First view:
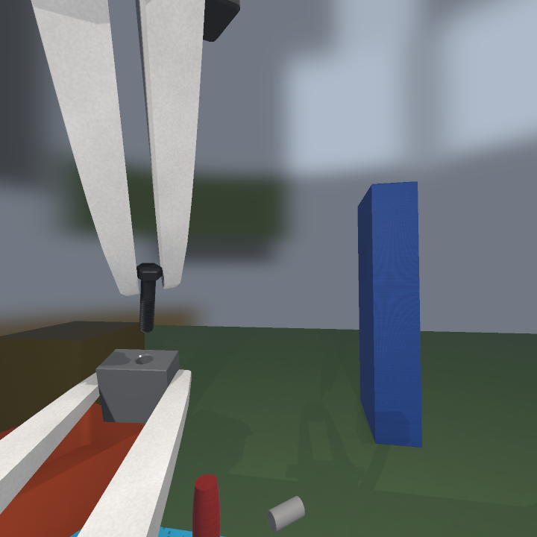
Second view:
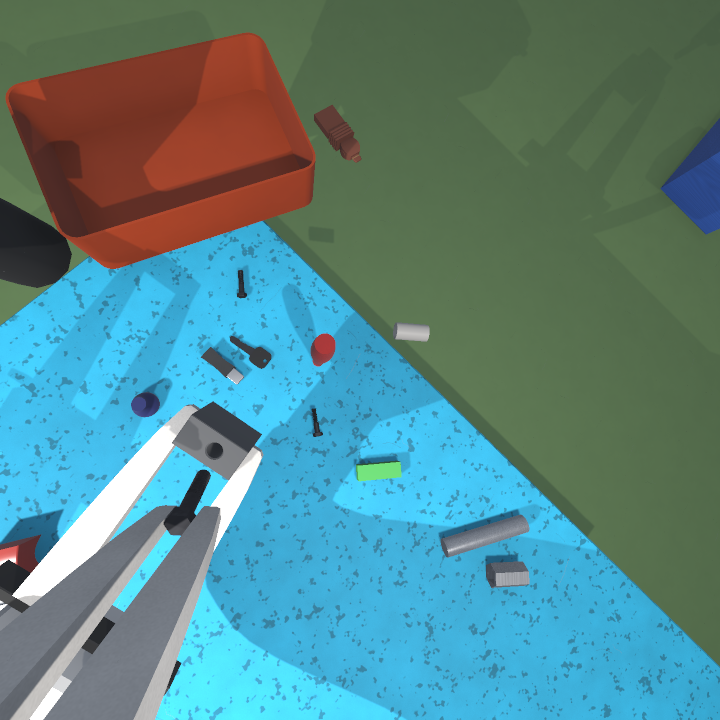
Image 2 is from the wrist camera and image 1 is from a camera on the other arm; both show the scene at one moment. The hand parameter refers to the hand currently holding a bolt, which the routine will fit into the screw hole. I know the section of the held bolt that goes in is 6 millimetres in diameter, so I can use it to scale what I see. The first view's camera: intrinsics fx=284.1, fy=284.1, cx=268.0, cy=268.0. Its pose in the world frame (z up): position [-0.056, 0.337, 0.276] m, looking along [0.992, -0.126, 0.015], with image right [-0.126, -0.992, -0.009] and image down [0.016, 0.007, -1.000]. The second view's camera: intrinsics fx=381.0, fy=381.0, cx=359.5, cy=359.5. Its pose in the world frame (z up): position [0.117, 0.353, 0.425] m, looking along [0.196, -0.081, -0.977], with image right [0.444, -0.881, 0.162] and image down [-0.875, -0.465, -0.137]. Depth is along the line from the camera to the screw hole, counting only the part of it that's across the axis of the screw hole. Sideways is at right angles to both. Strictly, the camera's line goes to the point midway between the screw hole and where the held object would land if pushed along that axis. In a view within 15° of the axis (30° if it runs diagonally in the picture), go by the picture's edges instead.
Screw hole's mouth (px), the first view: [144, 358]
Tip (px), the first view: [146, 329]
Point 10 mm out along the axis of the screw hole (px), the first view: [142, 339]
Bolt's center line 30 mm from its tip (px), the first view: [149, 267]
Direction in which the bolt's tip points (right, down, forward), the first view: [-0.19, 0.91, 0.36]
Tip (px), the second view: [203, 475]
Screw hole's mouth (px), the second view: [214, 450]
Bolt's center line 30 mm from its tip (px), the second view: [178, 525]
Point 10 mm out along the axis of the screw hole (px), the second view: [206, 458]
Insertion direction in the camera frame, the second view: [-0.04, -0.11, 0.99]
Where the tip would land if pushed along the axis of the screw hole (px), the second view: [217, 460]
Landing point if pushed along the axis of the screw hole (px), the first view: [149, 362]
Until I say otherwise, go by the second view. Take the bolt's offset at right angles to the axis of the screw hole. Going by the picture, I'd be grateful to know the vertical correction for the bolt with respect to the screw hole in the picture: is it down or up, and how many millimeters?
Up, 4.7 mm
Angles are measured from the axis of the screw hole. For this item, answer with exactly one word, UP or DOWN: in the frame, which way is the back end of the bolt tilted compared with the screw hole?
DOWN
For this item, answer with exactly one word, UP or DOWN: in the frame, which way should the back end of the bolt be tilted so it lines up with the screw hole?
UP
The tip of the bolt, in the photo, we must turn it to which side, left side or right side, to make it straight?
right
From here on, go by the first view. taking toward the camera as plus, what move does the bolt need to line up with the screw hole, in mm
-4.4 mm
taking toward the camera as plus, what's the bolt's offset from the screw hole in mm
+4.4 mm
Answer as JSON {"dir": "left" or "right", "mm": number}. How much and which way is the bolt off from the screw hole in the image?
{"dir": "right", "mm": 2.0}
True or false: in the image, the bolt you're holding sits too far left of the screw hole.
False
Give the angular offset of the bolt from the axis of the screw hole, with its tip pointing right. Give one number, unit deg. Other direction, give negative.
-6
